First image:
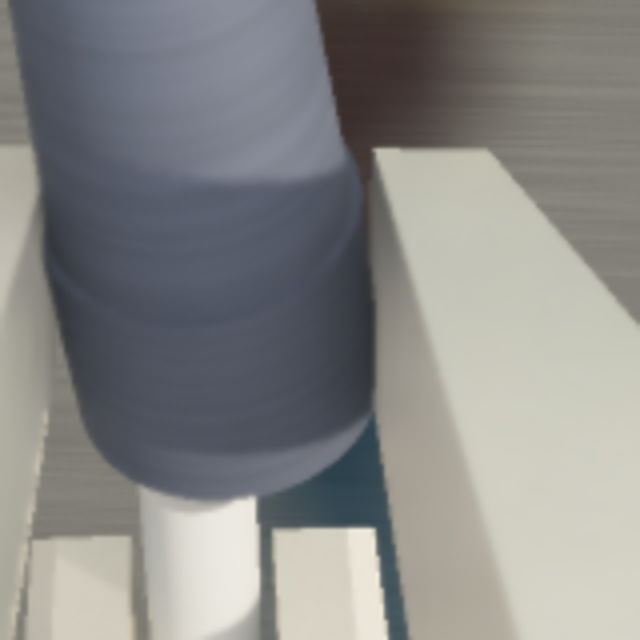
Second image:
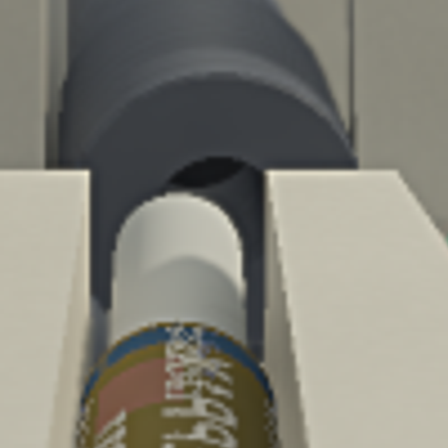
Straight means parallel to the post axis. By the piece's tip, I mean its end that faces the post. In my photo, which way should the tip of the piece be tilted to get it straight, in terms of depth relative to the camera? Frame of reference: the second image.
Toward the camera
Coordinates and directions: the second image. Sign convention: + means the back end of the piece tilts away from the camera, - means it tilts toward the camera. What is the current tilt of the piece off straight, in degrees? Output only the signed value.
-7
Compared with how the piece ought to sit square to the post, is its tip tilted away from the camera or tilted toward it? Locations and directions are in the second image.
Away from the camera
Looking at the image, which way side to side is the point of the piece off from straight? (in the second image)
Right
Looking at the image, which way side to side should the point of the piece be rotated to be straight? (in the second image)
Left
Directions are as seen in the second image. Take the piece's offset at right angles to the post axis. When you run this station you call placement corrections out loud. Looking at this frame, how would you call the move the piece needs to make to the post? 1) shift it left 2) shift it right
1
